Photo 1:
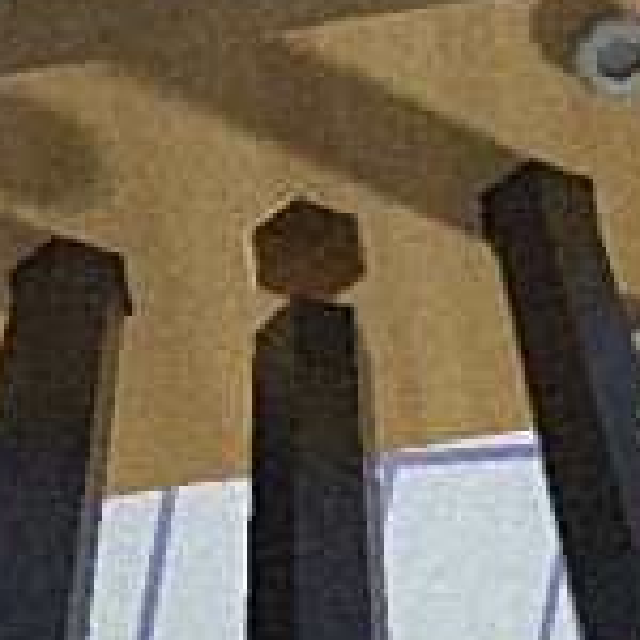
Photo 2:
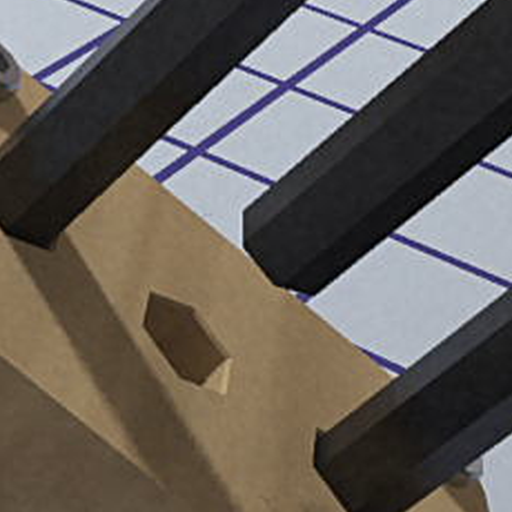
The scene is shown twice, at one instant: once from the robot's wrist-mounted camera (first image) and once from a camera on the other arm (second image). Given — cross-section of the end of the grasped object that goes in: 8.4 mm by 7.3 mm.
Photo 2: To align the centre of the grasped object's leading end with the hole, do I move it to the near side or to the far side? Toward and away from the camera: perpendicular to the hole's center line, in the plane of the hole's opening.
near side

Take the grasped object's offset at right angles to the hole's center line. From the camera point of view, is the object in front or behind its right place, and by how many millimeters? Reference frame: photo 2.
Behind, 1.9 mm

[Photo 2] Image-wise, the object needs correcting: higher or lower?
Lower

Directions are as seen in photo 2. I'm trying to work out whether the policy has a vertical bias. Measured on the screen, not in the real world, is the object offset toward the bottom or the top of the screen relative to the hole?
Top

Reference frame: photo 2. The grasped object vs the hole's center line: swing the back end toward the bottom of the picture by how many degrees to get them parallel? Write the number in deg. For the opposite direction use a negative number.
-1

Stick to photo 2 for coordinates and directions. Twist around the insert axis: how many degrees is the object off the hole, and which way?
7°, counterclockwise

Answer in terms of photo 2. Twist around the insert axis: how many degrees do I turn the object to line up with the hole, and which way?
7°, clockwise
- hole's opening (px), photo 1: [305, 254]
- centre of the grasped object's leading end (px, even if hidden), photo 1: [312, 341]
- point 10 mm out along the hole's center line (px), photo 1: [308, 320]
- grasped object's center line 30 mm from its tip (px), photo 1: [317, 599]
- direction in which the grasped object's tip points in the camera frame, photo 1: [-0.06, -0.36, 0.93]
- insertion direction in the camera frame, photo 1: [-0.07, -0.35, 0.93]
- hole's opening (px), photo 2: [187, 342]
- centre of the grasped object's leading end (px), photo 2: [273, 257]
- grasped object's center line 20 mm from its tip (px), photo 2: [468, 93]
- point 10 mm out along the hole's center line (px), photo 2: [276, 266]
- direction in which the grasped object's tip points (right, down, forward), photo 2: [-0.60, 0.63, 0.49]
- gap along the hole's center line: 9.4 mm
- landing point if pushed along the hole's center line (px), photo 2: [191, 328]
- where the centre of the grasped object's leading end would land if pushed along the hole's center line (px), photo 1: [309, 278]
